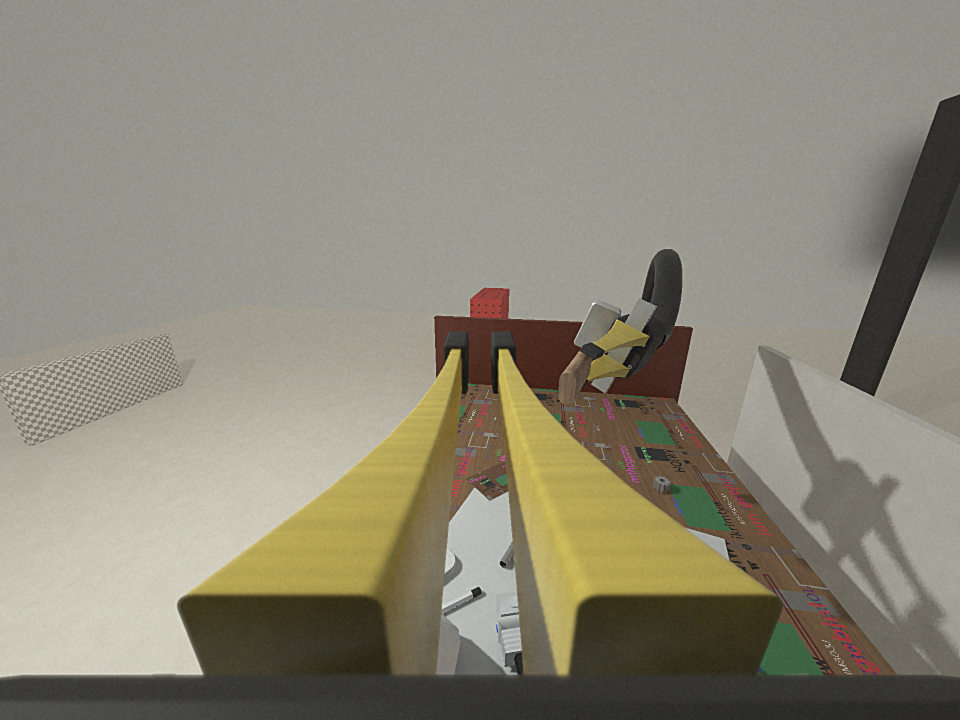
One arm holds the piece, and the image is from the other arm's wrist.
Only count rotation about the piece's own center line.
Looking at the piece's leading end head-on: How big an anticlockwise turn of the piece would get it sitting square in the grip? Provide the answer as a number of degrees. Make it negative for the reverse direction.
-19.7
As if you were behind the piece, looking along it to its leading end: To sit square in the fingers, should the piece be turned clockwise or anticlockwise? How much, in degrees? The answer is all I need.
anticlockwise, 19.7°
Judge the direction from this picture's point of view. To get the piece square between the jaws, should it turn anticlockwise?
no
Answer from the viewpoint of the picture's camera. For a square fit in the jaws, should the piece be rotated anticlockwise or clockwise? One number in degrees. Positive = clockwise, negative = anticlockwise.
19.7
